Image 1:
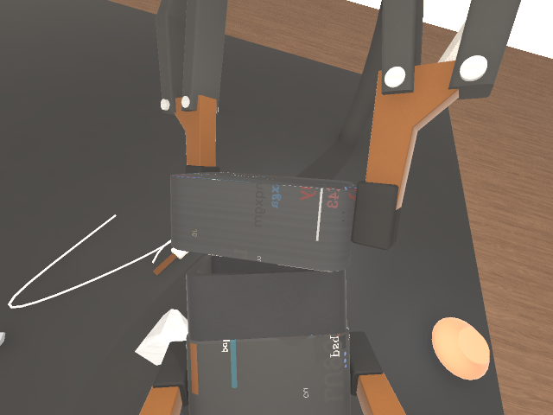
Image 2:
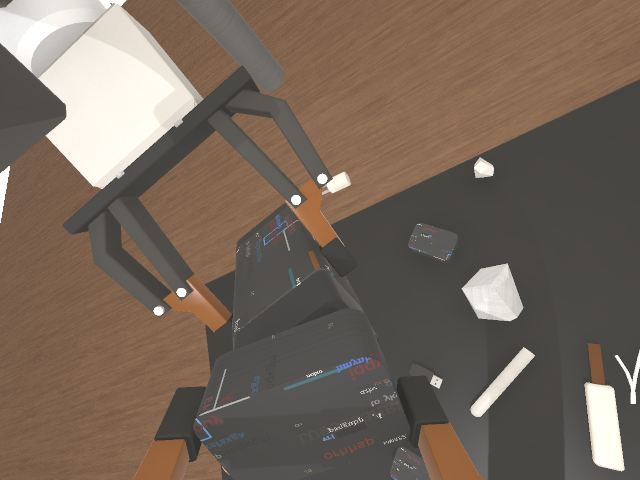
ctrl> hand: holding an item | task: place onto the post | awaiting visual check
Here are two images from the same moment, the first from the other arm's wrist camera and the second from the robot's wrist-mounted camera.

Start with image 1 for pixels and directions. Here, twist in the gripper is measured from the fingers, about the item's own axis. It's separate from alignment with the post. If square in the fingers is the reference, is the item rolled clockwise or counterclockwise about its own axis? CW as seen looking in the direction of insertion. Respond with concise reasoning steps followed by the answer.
Across its leading end, its midline runs from (194, 232) to (347, 251)
Square in the fingers, that would run from (211, 226) to (341, 262)
So it's rolled about 22° counterclockwise
Final answer: Counterclockwise

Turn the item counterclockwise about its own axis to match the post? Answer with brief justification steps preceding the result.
Across its leading end, its midline runs from (194, 232) to (347, 251)
Matched to the post, that would run from (185, 238) to (343, 244)
So it's rolled about 15° clockwise
Final answer: Yes

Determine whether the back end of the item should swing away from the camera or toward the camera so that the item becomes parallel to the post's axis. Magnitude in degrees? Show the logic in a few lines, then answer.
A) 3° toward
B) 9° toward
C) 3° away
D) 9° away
If it were straight, the item would be seen about 81° from end-on
It's seen about 72° from end-on
Its back end leans 81 - 72 = 9° toward the camera, so its leading end points away from the camera
Final answer: D

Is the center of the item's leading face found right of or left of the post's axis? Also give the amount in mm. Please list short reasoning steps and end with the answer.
Leading end at (265, 241), post at (266, 260)
Gap along the axis ≈ 8.3 mm
Pushed straight on, it lands at (266, 263)
Its miss has a component of 0.0 px right
Scale that way ≈ 2.6 px/mm
Offset = 0.0 / 2.6 = 0.0 mm
Final answer: 0.0 mm

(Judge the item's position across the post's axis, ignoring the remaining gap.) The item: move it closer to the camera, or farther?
Farther

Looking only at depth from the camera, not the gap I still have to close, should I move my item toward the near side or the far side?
Toward the far side.

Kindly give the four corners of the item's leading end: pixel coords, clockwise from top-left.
(161, 248), (216, 221), (345, 236), (350, 275)

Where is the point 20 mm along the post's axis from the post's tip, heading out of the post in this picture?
(264, 209)

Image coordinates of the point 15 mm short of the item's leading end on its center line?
(267, 201)

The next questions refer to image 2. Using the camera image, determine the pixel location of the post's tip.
(308, 360)

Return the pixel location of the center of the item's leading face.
(304, 371)

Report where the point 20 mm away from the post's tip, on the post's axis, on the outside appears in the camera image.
(318, 404)

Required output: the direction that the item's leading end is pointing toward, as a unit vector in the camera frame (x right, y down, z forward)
[-0.06, -0.37, 0.93]

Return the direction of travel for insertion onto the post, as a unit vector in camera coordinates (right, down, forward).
[-0.22, -0.43, 0.88]

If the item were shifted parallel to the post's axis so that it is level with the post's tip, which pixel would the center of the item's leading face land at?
(300, 354)

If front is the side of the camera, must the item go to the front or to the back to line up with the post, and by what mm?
To the back, 4.2 mm.

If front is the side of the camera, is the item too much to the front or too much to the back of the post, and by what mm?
Too much to the front, 4.2 mm.

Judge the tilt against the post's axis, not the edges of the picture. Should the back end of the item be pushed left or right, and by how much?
Right, 8°

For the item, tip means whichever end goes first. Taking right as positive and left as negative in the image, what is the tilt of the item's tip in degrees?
8°

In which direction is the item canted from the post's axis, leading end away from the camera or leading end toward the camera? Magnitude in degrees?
6° away
